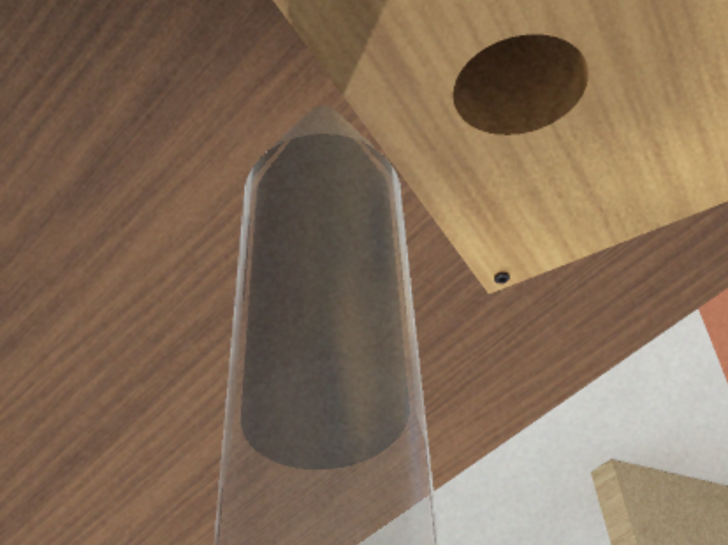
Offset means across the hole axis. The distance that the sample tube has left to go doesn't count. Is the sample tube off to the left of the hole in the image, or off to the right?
It's off to the left.
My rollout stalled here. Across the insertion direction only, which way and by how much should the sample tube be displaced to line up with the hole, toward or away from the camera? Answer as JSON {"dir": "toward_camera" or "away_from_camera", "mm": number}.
{"dir": "away_from_camera", "mm": 5.0}
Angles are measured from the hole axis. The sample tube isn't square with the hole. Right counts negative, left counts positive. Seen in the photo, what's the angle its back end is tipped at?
2°
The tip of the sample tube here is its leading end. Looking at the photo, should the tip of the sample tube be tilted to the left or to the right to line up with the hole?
To the left.
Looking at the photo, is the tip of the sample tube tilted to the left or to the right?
To the right.
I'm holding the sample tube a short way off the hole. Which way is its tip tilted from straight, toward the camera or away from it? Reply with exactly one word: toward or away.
away
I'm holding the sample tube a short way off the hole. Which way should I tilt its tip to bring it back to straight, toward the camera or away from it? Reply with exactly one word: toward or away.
toward
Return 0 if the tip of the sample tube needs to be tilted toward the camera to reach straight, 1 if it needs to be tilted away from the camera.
0
